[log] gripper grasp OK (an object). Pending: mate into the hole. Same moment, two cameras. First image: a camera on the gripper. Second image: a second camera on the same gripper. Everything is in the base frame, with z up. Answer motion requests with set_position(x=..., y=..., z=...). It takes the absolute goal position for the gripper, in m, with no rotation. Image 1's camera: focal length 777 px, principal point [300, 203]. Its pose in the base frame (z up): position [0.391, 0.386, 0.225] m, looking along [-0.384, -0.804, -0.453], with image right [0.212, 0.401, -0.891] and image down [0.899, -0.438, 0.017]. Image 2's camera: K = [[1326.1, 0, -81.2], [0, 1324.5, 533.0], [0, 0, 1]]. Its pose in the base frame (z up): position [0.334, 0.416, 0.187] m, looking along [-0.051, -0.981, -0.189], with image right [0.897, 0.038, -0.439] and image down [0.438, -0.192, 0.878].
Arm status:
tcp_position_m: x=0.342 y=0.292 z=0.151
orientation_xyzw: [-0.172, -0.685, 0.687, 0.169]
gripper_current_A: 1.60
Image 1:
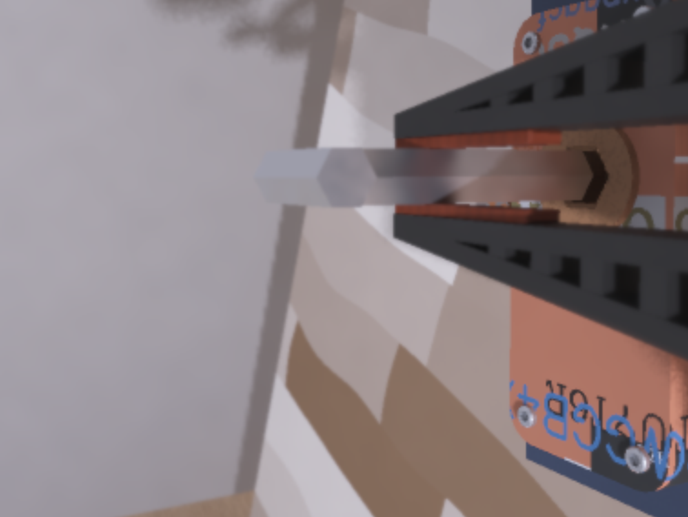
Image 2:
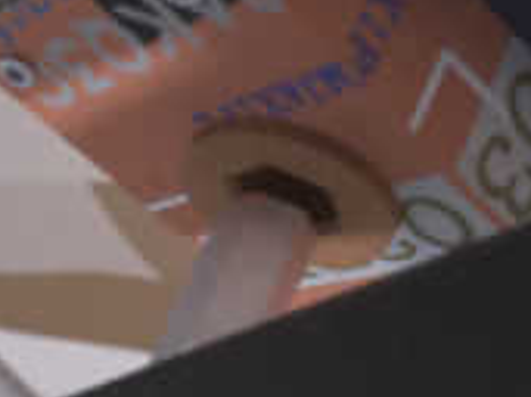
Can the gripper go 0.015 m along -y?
set_position(x=0.342, y=0.277, z=0.151)

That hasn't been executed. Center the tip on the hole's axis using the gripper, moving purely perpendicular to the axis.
set_position(x=0.342, y=0.292, z=0.151)
